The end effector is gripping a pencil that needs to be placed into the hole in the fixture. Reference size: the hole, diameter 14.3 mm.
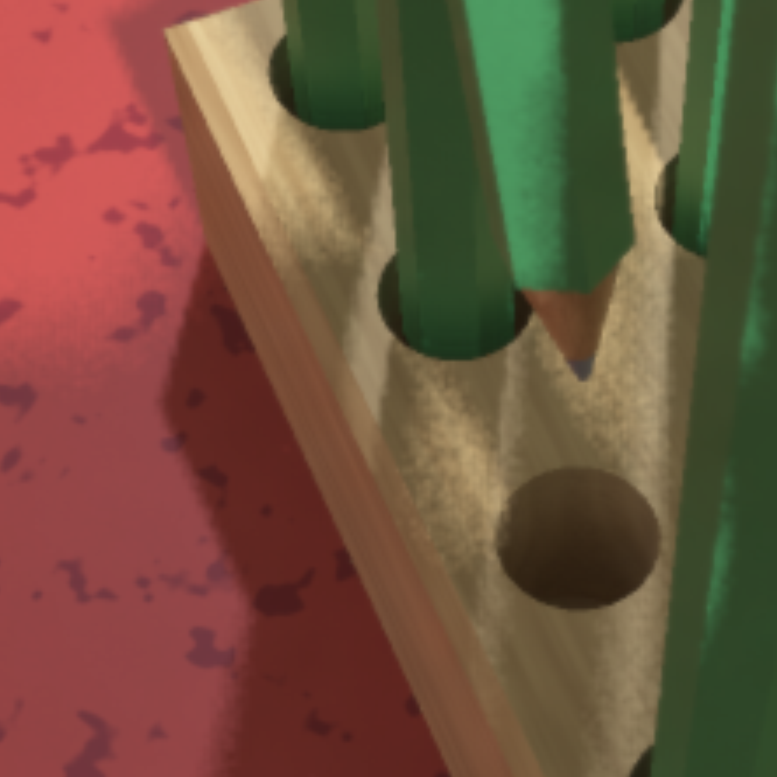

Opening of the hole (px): (578, 537)
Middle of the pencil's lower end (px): (583, 375)
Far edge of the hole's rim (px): (580, 466)
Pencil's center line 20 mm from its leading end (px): (557, 203)
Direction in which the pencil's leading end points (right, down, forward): [0.08, 0.38, 0.92]
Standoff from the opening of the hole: 25 mm
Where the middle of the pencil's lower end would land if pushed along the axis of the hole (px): (577, 544)
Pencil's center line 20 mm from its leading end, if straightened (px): (589, 206)
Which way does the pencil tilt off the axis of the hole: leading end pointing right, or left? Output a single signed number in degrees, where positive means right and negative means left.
6
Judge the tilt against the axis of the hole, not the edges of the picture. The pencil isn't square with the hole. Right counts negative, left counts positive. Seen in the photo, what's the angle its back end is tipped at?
6°
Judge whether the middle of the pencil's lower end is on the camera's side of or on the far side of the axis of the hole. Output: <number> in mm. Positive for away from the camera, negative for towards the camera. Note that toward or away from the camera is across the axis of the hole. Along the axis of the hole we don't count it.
-1
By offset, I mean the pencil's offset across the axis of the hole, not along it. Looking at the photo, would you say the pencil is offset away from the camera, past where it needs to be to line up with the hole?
No
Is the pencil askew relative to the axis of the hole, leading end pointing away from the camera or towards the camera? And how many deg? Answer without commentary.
1° towards
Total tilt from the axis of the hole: 6°
